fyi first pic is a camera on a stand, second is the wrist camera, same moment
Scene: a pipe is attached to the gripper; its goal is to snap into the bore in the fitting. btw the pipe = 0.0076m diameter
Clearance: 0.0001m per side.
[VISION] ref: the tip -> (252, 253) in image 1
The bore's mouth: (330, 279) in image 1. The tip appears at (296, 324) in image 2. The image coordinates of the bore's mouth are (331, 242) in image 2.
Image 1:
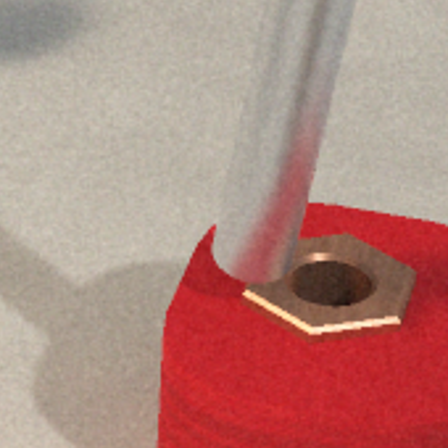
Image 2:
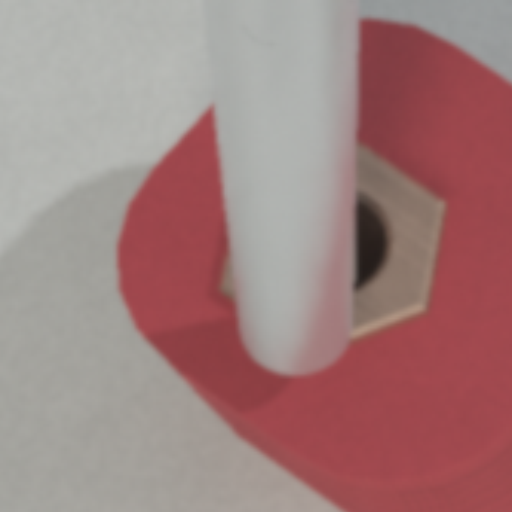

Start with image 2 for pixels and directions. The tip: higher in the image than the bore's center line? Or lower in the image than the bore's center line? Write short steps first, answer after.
Tip at (296, 324), bore at (331, 242)
Gap along the axis ≈ 3.8 mm
Pushed straight in, it lands at (309, 341)
Its miss has a component of 100.3 px down in the image
Scale that way ≈ 12.83 px/mm
Offset = 100.3 / 12.83 = 7.8 mm
So: Lower
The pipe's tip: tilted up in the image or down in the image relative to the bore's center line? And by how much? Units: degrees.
1° down
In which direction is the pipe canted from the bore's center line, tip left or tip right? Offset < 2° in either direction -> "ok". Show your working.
Tip at (296, 324)
30 mm back along its center line: (288, 154)
If it were straight, that would be at (173, 157)
The difference has a component of 110.7 px right
At about 17.43 px/mm, that's 110.7 / 17.43 = 6.4 mm
Its tail end leans asin(6.4 / 30) = 12° that way, so its tip points left
So: Left
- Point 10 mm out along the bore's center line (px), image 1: (339, 188)
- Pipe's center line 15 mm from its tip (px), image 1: (280, 132)
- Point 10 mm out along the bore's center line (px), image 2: (299, 190)
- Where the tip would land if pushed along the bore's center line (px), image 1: (250, 288)
